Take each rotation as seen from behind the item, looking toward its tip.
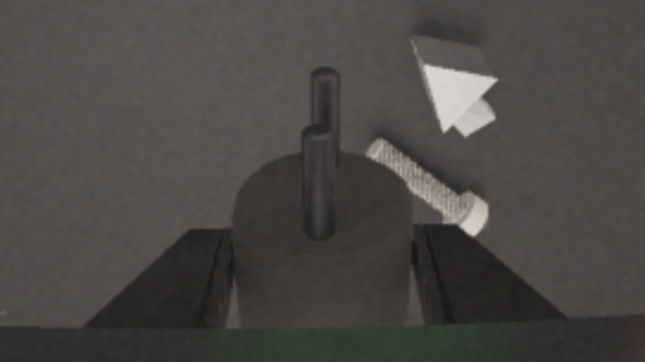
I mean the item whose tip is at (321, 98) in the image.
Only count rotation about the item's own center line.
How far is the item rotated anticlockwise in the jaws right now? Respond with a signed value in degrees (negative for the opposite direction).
3
